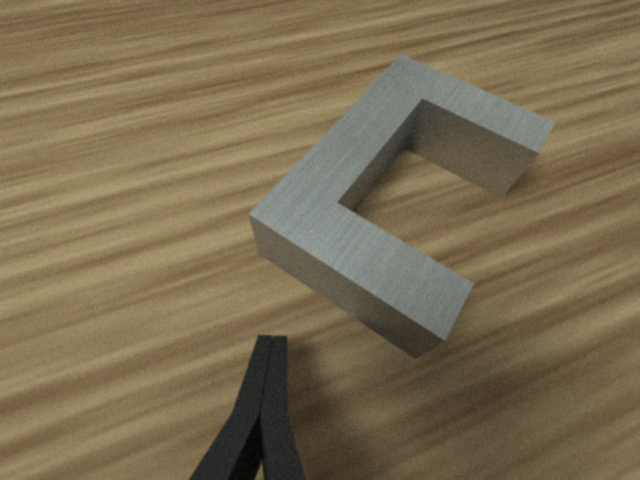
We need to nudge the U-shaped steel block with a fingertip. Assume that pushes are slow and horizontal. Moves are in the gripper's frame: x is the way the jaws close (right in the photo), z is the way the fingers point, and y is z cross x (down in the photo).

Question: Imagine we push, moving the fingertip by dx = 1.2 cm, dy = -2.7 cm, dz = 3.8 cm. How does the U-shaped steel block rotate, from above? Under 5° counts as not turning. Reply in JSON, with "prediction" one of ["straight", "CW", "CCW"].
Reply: {"prediction": "CW"}
